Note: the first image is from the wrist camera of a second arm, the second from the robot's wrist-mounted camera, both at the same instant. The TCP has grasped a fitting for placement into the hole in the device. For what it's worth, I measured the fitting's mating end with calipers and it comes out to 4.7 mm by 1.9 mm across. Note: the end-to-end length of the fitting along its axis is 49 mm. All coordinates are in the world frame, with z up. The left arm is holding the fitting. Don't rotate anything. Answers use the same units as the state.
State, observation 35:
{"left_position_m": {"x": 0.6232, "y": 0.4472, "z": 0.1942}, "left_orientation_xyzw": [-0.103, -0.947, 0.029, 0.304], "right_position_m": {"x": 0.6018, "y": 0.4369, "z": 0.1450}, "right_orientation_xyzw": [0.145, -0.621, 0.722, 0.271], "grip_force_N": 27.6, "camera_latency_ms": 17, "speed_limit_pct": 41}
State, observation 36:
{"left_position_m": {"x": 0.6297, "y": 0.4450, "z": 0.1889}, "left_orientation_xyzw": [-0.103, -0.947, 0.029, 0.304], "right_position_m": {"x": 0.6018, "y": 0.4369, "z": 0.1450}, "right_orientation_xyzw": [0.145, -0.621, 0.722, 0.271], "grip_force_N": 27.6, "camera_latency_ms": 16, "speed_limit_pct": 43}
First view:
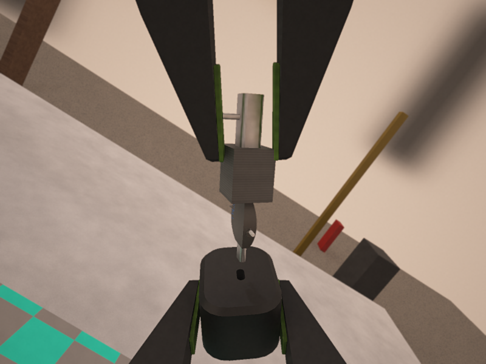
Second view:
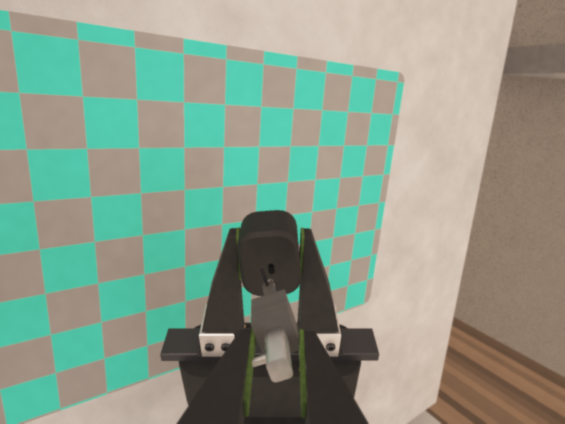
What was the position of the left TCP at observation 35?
{"x": 0.6232, "y": 0.4472, "z": 0.1942}
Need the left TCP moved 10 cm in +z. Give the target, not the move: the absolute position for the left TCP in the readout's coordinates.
{"x": 0.6297, "y": 0.4450, "z": 0.2889}
